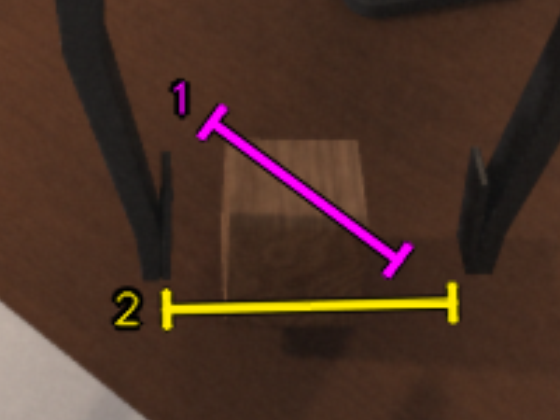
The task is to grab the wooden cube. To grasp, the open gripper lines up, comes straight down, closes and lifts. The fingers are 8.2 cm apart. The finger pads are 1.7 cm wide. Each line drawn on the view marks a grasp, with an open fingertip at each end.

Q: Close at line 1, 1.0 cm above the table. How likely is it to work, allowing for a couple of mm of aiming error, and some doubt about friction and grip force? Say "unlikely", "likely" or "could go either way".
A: unlikely
